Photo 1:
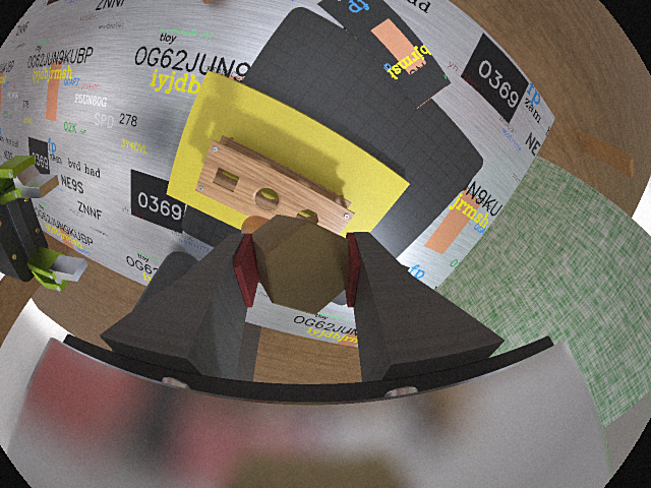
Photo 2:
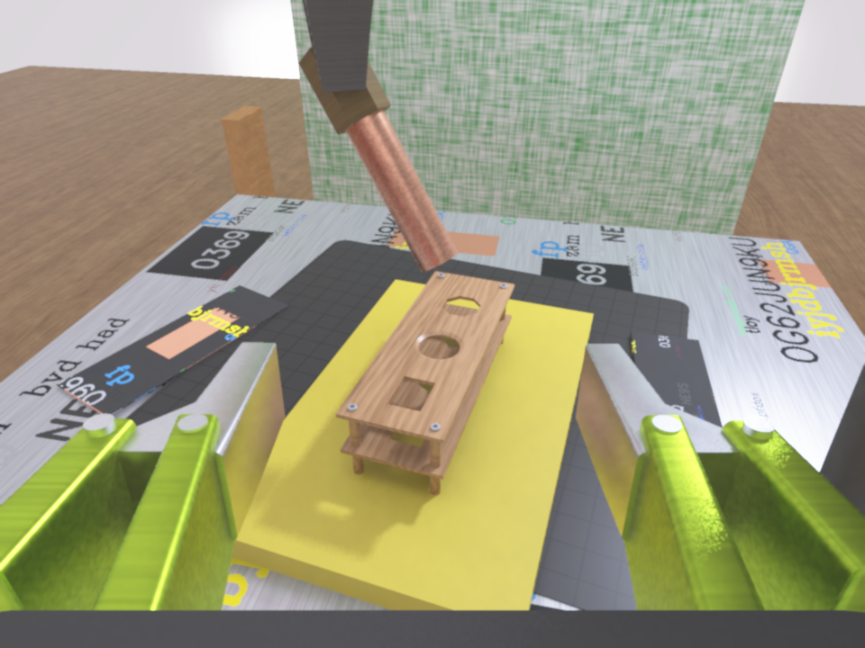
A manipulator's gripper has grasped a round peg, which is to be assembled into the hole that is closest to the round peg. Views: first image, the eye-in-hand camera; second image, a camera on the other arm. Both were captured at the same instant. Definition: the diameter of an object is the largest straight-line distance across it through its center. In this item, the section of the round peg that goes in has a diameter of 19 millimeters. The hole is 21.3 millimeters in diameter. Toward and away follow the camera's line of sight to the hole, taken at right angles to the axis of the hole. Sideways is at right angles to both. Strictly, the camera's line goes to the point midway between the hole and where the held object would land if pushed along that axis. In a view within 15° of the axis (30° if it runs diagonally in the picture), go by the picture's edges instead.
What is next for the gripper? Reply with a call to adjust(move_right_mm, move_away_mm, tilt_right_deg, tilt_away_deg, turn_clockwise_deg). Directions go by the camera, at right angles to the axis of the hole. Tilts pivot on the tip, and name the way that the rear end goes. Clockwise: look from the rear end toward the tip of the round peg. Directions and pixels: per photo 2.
adjust(0.2, -0.1, 28, -19, 0)
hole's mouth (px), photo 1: (266, 199)
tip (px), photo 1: (254, 229)
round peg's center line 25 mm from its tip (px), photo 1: (261, 233)
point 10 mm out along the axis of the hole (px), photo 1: (264, 204)
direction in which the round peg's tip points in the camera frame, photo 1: [-0.40, -0.17, 0.90]
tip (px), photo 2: (439, 261)
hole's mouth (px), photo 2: (439, 345)
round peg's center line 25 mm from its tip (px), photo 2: (413, 213)
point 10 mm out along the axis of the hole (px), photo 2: (439, 329)
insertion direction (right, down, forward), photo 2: [0.00, 0.82, 0.57]
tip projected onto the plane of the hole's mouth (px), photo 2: (439, 344)
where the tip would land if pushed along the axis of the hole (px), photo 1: (266, 199)
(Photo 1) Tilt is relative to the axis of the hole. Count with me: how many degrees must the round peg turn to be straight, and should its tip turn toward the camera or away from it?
32 degrees, toward the camera.
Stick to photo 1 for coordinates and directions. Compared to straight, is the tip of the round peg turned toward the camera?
No
